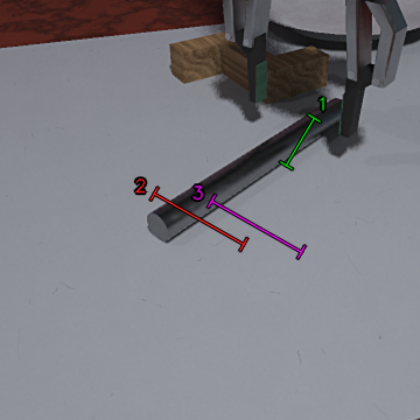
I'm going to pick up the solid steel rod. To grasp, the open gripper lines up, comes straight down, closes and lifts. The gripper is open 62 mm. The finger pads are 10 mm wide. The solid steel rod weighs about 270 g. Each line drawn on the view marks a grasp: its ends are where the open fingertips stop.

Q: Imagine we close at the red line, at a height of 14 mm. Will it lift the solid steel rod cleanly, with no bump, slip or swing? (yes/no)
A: no
